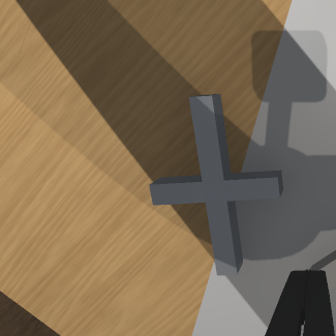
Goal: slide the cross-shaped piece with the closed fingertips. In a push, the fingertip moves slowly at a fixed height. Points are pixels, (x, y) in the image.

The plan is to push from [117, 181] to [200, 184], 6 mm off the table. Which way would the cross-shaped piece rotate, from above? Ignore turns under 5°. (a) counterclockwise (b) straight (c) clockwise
b
